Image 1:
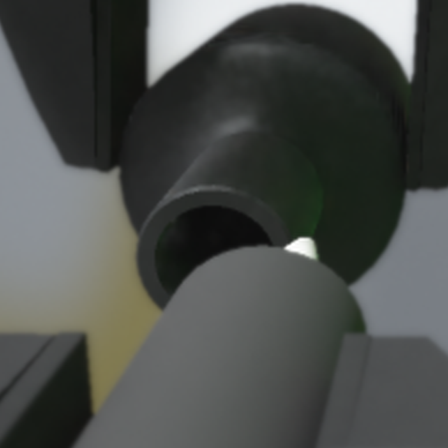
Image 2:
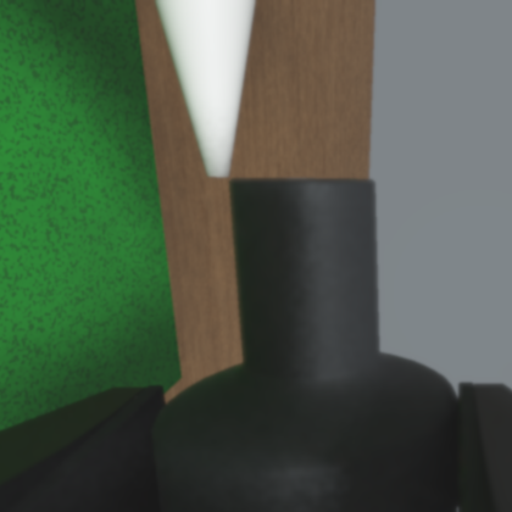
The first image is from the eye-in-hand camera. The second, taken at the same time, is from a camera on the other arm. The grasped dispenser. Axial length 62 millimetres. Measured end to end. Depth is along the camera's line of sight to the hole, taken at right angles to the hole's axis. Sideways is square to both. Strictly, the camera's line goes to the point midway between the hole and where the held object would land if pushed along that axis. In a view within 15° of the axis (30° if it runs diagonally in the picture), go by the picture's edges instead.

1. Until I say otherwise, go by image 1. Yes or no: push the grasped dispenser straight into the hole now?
No. Shift the grasped dispenser 7.6 mm left and 5.7 mm farther from the camera. Then guide it straight in.
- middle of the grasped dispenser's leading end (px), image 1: (304, 247)
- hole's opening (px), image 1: (216, 262)
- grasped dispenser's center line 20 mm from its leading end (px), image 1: (271, 329)
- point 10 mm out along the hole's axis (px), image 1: (193, 301)
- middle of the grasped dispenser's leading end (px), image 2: (218, 176)
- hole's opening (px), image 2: (304, 178)
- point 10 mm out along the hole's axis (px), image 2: (300, 91)
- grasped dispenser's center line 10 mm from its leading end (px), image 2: (211, 84)
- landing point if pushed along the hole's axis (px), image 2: (218, 177)
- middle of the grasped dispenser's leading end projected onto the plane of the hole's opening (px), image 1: (305, 246)
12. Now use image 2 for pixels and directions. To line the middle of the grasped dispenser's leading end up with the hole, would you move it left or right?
right
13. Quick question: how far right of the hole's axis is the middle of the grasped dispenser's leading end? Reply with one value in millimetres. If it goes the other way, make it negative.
-9.5
